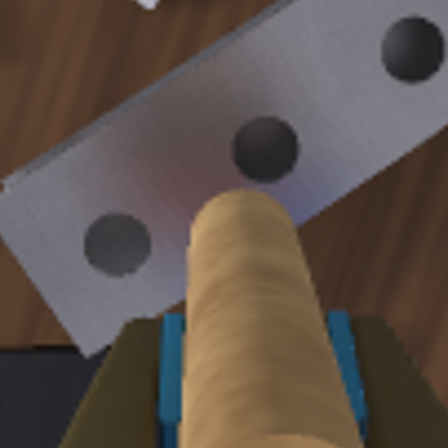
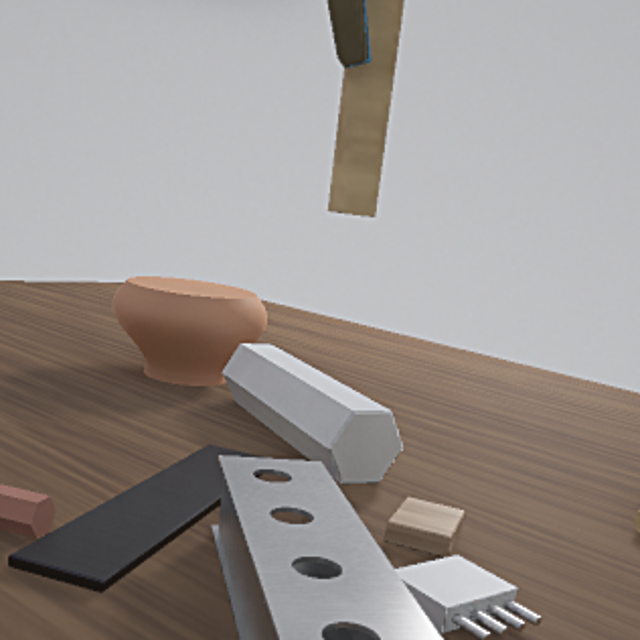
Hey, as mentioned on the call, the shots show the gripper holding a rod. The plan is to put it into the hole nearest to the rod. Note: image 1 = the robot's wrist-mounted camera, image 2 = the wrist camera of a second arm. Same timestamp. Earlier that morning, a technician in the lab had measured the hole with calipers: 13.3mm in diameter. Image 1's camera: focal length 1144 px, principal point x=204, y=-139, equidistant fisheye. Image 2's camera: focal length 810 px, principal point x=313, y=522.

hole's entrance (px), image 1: x=266, y=150
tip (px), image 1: x=243, y=240
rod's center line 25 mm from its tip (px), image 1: x=251, y=303
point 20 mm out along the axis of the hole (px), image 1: x=274, y=167
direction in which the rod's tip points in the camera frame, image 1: [0.00, 0.07, 1.00]
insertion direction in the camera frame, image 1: [-0.02, 0.09, 1.00]
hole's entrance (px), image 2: x=292, y=515
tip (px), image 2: x=351, y=214
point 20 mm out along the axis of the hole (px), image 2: x=300, y=451
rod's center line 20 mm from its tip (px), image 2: x=361, y=132
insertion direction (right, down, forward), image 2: [-0.13, 0.92, 0.37]
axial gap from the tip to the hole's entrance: 84.8 mm
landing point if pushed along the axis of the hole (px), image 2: x=309, y=508
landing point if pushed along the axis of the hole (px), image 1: x=220, y=138
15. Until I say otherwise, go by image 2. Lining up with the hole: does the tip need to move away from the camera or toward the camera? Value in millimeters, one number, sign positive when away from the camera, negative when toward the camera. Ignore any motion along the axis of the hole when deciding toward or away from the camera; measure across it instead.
-7.7
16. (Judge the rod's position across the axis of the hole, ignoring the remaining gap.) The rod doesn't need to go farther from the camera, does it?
No, it doesn't.
